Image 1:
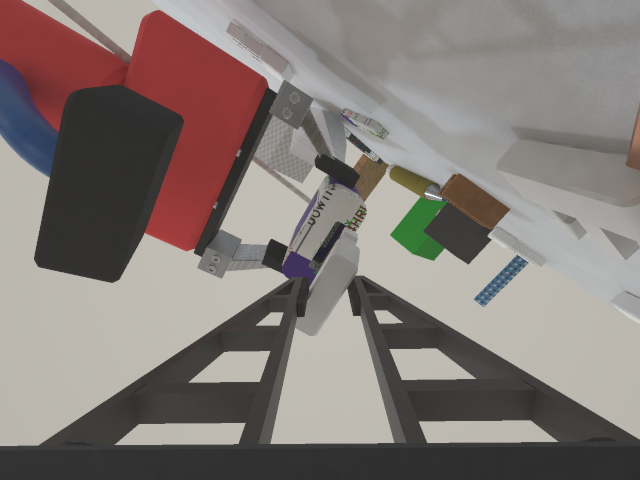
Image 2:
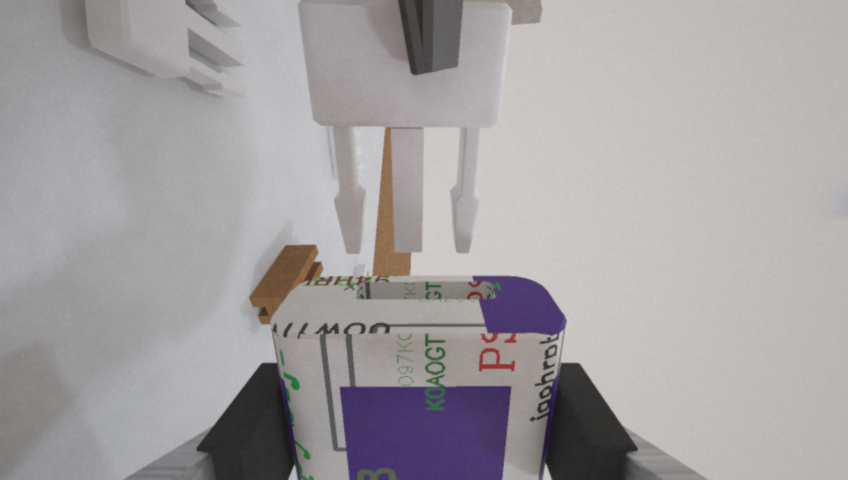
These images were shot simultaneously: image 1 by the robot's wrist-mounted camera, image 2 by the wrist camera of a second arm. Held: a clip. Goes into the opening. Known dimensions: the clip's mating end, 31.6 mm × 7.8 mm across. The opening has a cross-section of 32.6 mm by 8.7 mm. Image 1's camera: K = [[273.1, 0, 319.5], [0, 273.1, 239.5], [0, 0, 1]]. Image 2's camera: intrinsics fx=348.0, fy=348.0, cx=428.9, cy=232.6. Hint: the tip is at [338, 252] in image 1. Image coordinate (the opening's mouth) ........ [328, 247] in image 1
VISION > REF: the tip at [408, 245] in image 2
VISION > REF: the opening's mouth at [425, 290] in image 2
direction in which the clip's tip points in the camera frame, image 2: [-0.02, 0.88, 0.48]

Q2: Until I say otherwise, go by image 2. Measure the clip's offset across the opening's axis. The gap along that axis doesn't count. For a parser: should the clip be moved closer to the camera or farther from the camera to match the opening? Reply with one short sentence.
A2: It should be moved closer to the camera.
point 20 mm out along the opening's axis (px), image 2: [425, 209]

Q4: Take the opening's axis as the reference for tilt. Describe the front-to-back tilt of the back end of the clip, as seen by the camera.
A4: Leaning toward the camera

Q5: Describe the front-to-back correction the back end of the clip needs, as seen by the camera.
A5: Leaning away from the camera
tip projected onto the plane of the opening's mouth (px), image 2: [409, 282]

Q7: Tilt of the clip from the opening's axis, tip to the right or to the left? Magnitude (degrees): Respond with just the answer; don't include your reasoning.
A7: left, 1 degree

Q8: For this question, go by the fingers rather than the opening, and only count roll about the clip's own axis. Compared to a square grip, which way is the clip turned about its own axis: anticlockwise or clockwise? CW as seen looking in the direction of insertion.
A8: clockwise
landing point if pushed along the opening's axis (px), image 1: [337, 245]
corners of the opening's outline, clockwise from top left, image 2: [360, 281], [490, 281], [496, 299], [353, 299]
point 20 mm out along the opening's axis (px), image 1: [328, 263]
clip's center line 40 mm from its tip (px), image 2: [407, 58]
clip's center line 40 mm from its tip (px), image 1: [326, 288]

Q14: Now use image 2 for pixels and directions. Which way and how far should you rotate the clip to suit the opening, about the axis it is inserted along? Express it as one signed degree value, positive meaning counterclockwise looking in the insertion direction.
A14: -3°
